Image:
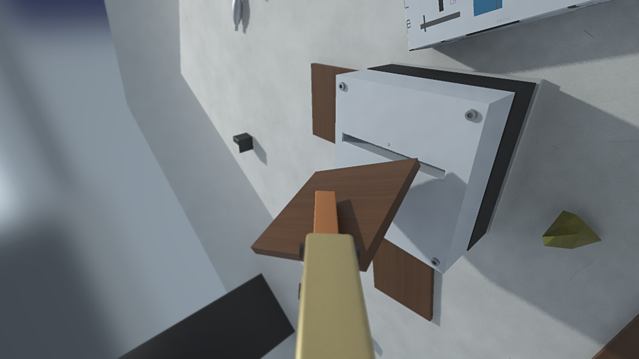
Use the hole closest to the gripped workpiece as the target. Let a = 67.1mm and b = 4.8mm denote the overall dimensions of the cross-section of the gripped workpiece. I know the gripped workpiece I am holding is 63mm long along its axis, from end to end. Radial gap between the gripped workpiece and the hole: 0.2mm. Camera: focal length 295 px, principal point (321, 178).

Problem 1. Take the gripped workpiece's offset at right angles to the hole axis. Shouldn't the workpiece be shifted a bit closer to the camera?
Yes

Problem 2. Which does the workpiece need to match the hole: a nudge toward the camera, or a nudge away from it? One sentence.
It needs a nudge toward the camera.

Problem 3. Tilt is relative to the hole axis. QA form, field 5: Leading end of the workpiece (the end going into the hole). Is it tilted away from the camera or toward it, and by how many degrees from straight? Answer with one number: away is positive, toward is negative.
5°

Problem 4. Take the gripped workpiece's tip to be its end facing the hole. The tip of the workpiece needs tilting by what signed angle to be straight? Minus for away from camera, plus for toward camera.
+5°

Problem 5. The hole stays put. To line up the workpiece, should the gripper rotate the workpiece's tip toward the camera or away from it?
Rotate the tip 5° toward the camera.

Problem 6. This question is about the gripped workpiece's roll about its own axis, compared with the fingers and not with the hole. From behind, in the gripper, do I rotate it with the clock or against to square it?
with

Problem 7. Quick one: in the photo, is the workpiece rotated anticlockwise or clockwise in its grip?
It's rotated anticlockwise in its grip.

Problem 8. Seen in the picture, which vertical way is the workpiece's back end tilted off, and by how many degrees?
Down, 21°

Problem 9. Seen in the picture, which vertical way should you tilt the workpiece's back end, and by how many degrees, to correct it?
Up, 21°

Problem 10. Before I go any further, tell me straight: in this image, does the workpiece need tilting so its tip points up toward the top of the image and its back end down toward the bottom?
No

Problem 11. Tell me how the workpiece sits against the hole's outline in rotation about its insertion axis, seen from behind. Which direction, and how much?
Counterclockwise, 22 degrees

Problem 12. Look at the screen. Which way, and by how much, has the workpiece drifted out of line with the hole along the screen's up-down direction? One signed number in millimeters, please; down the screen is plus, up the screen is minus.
+1.5 mm

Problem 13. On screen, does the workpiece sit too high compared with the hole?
No
